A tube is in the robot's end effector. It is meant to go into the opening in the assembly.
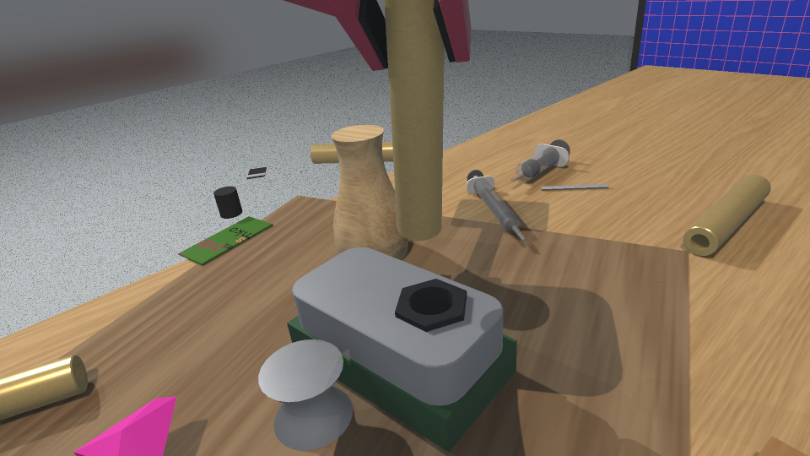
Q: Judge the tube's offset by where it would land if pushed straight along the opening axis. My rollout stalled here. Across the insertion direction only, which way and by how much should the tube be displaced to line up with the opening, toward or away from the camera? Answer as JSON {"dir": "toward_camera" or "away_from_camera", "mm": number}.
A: {"dir": "toward_camera", "mm": 15.9}
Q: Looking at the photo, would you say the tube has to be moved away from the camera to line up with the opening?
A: No
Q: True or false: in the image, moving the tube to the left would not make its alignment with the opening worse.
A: False
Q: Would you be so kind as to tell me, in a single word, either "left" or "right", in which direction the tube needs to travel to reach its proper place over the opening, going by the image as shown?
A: right
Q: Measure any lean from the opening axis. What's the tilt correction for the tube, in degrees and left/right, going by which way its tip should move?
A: 3.0° right
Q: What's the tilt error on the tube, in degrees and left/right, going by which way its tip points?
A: 3.0° left
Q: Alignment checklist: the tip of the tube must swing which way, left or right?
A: right
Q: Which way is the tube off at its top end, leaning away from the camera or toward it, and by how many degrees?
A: Toward the camera, 9.5°
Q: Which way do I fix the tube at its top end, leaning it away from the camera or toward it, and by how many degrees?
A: Away from the camera, 9.5°
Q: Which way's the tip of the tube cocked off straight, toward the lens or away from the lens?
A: Away
